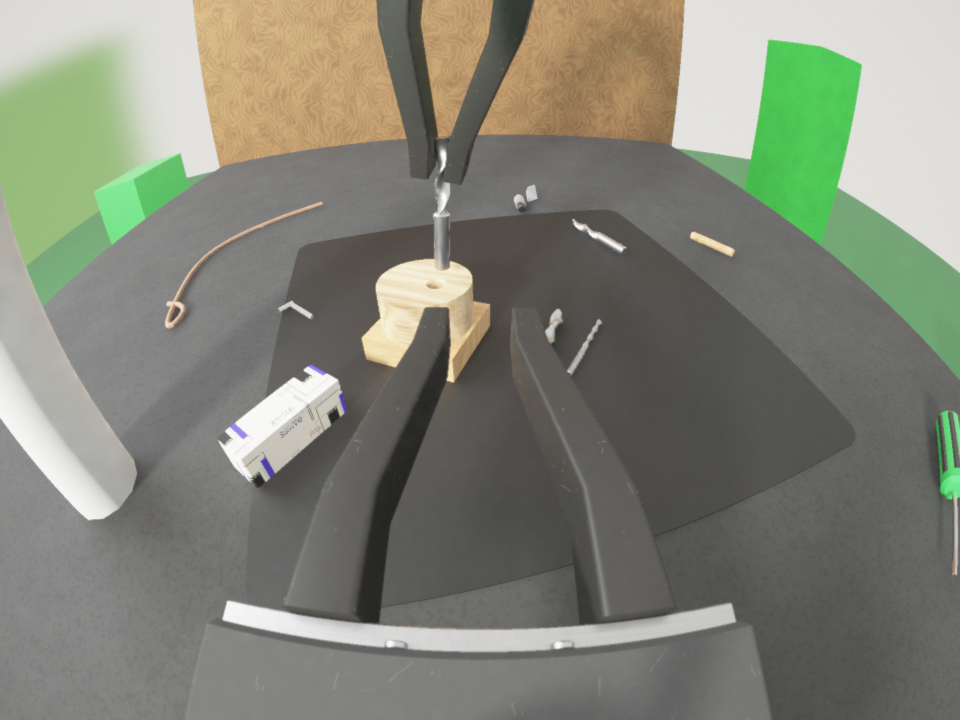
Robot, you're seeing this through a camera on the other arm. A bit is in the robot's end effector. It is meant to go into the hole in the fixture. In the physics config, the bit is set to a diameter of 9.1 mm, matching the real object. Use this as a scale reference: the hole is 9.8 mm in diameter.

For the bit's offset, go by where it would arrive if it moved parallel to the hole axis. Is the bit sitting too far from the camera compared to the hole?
Yes
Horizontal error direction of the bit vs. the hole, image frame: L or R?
R
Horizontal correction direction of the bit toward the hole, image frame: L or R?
L
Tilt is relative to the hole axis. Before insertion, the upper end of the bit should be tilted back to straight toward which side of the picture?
Left
